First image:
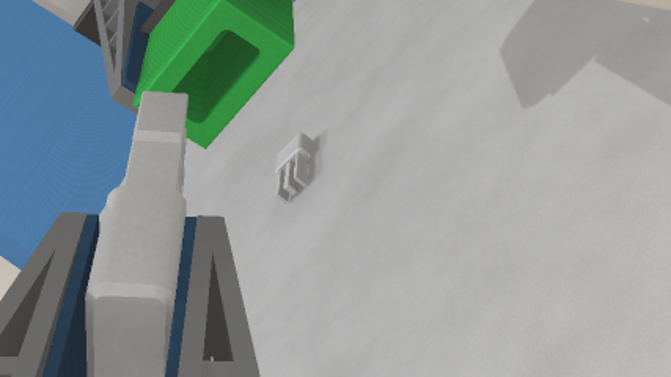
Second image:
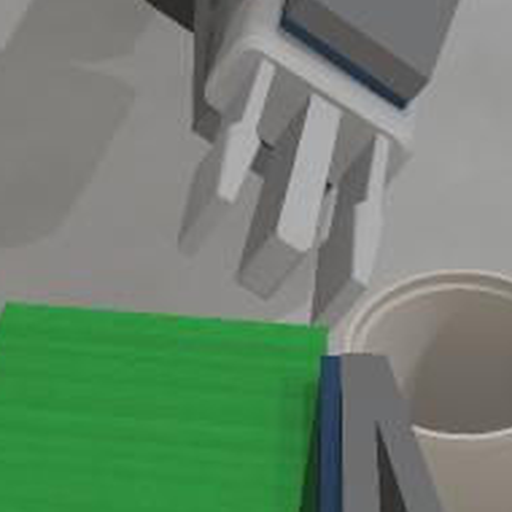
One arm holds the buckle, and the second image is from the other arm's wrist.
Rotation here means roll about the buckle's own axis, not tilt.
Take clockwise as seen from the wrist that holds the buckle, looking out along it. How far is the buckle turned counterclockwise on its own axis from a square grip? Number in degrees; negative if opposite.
-2.8
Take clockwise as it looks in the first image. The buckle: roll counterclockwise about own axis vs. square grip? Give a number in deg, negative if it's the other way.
-2.8
